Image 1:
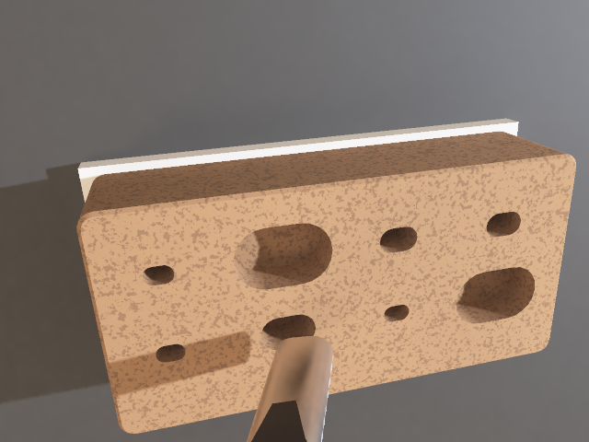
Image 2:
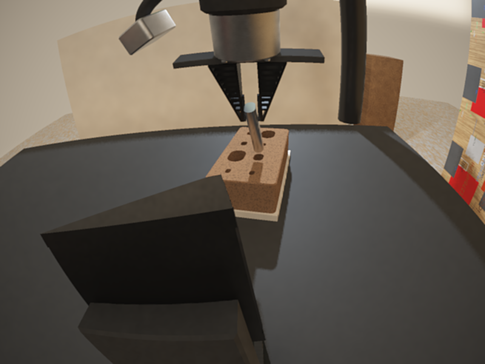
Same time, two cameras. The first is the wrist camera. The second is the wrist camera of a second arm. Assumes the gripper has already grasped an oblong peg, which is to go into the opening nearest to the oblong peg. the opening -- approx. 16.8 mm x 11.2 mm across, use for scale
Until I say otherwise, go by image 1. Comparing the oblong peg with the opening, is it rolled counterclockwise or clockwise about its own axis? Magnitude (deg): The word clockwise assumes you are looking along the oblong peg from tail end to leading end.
Counterclockwise, 8°
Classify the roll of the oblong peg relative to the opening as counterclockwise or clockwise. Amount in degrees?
Counterclockwise, 8°
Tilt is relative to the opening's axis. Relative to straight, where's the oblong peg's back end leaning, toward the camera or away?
It's leaning toward the camera.
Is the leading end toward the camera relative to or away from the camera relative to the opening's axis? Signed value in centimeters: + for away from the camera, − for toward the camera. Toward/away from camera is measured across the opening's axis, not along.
0.1
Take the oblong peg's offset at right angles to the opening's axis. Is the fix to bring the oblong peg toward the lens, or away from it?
Toward the lens, 1 mm.
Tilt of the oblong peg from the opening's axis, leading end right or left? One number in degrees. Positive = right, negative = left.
20
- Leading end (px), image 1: [304, 353]
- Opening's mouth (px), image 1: [288, 332]
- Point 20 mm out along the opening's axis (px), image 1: [305, 373]
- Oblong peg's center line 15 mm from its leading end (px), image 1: [296, 386]
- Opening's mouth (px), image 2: [258, 157]
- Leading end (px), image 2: [258, 147]
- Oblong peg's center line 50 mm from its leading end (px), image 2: [250, 111]
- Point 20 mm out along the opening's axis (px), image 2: [257, 140]
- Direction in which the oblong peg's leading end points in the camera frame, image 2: [0.20, 0.59, 0.78]
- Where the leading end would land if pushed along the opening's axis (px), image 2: [258, 156]
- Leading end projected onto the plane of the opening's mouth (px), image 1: [294, 332]
